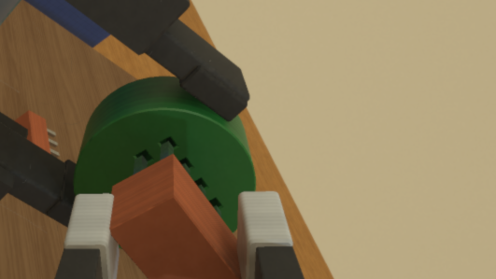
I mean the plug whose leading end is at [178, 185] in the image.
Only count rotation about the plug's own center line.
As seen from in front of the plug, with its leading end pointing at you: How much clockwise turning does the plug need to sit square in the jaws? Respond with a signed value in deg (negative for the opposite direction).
-31
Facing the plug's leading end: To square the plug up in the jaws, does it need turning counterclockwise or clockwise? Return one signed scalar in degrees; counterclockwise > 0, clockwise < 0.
31
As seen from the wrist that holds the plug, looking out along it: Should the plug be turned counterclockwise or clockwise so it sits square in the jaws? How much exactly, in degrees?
clockwise, 31°
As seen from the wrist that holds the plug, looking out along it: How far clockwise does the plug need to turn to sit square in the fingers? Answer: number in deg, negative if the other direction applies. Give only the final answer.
31
